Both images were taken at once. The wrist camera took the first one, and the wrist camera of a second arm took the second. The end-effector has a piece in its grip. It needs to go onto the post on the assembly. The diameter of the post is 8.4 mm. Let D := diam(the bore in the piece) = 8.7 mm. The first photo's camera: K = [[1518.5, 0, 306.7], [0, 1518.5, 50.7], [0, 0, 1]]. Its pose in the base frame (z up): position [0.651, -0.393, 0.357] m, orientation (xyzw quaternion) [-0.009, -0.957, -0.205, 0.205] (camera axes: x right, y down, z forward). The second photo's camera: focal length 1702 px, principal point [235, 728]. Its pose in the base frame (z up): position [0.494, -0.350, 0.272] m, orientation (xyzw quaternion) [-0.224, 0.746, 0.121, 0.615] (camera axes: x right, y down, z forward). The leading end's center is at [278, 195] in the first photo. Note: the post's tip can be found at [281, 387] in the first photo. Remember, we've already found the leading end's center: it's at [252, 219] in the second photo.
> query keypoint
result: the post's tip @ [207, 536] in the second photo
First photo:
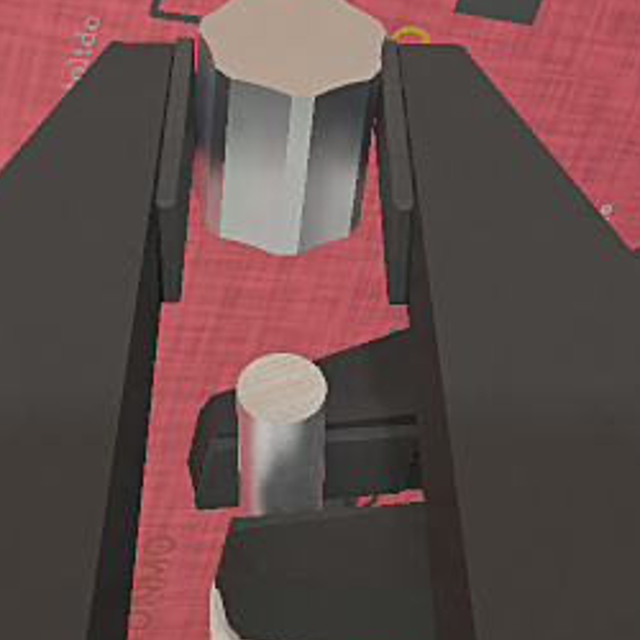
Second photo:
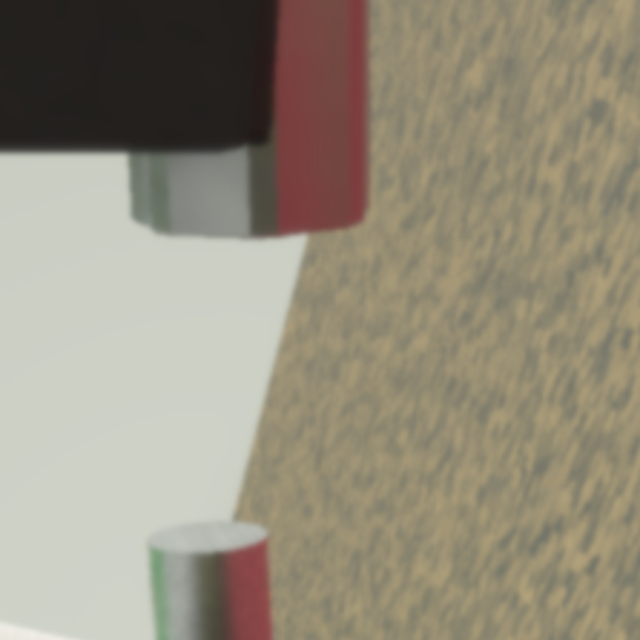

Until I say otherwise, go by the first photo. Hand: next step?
Swing the piece's rear end 4 degrees left and 2 degrees toward the camera, pivoting on its leading end. Move the piece 4.3 mm toward the camera. Then slide it straight on.

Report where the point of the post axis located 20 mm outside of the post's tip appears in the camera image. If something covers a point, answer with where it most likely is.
[282, 236]

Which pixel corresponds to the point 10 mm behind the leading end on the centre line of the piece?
[287, 105]

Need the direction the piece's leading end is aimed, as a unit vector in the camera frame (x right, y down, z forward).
[-0.08, 0.81, 0.59]

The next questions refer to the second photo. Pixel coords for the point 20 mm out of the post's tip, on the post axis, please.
[187, 234]

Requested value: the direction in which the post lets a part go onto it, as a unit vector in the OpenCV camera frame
[0.06, 0.93, 0.36]

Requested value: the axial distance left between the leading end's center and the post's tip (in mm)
20.7

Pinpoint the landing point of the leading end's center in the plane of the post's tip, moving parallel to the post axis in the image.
[268, 535]

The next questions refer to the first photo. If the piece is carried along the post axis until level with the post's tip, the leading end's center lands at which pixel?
[278, 352]

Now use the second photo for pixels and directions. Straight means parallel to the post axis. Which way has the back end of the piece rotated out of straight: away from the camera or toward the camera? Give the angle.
Toward the camera, 5°

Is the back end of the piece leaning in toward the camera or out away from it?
toward
